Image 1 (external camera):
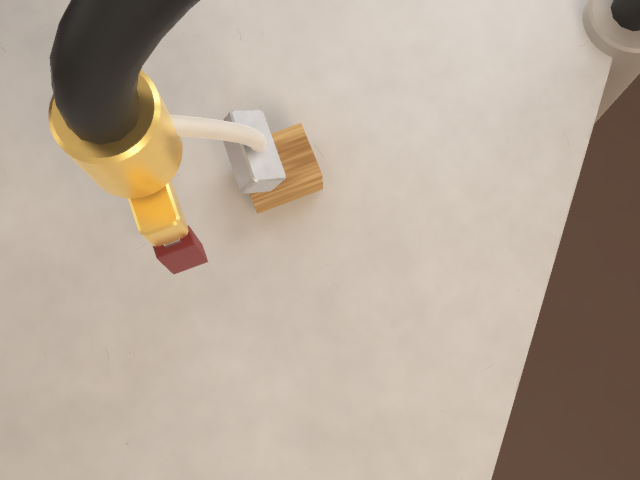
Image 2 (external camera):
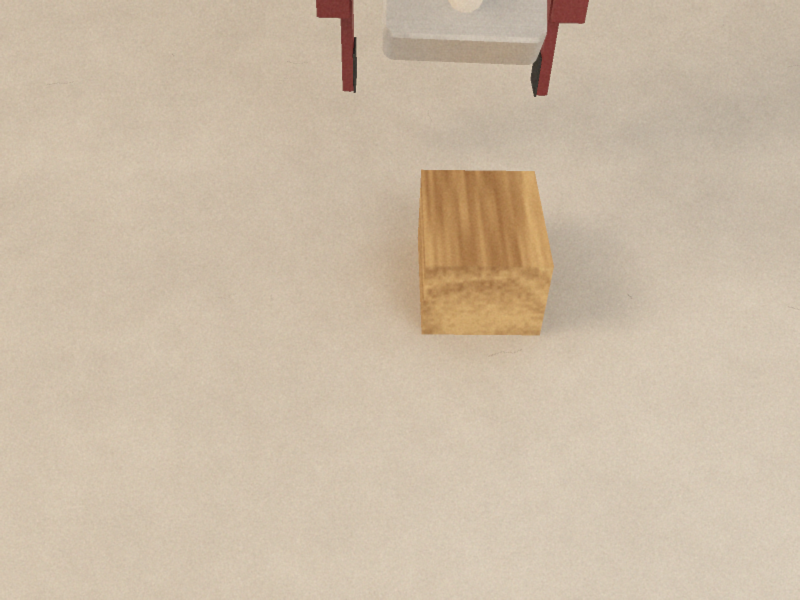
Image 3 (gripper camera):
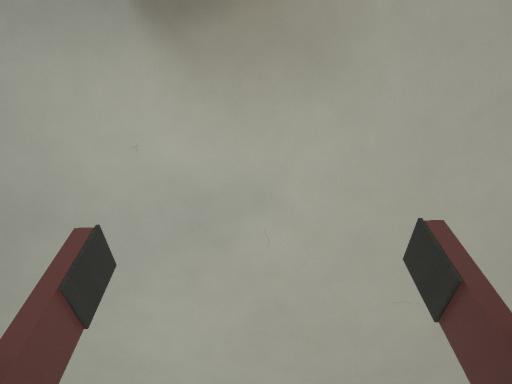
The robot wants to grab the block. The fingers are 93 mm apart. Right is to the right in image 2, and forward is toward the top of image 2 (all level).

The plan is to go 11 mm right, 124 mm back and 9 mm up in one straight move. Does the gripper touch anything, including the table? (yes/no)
no
